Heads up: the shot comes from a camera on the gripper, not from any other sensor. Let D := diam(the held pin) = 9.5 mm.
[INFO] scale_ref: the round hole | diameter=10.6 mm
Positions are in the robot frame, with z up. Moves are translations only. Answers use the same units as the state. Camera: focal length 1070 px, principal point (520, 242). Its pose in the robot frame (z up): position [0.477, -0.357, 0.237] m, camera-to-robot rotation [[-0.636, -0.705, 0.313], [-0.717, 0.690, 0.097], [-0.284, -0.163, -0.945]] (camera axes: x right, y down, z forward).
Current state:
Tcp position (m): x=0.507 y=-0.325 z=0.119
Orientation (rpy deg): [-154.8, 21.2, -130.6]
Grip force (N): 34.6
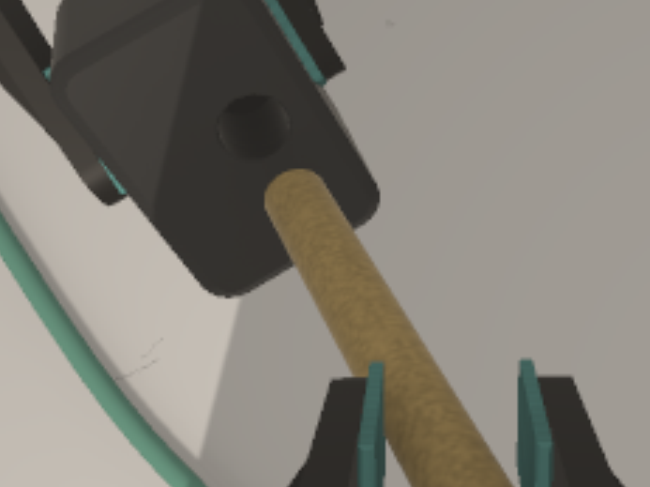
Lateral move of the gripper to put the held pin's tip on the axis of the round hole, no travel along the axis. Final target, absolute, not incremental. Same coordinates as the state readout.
x=0.513 y=-0.327 z=0.126
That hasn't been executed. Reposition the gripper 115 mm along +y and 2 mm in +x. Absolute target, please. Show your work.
Now at x=0.507 y=-0.325 z=0.119
Move by x=0.002 y=0.115 z=0.000
x: 0.507 + 0.002 = 0.509
y: -0.325 + 0.115 = -0.210
z: 0.119 + 0.000 = 0.119
Answer: x=0.509 y=-0.210 z=0.119
